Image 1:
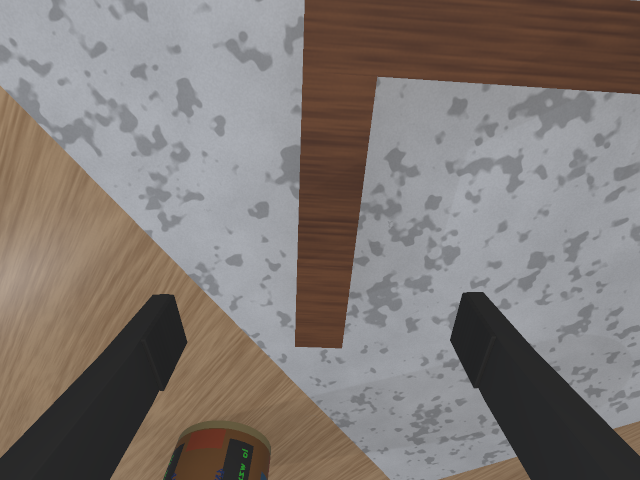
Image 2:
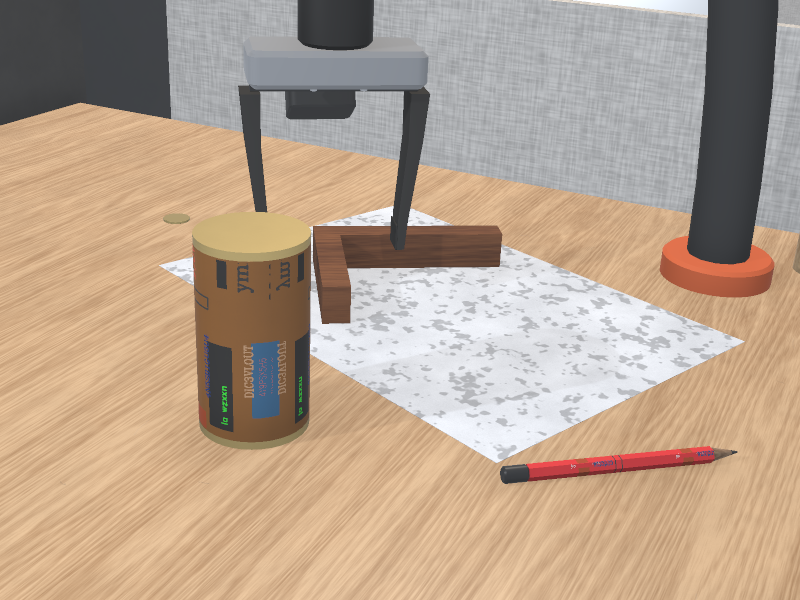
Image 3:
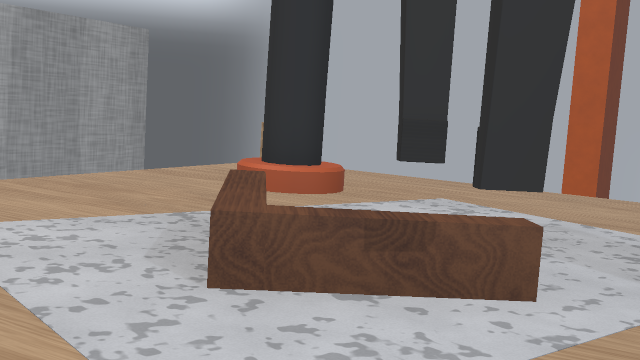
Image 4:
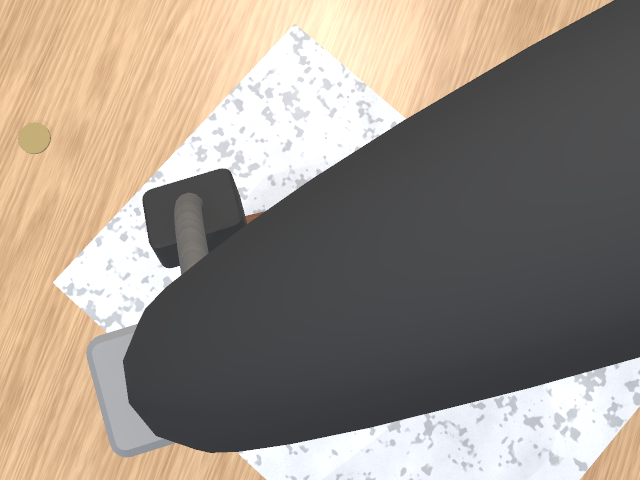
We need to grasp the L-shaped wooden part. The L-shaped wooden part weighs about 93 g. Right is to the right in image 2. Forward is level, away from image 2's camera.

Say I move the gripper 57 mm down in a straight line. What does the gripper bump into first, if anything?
The table
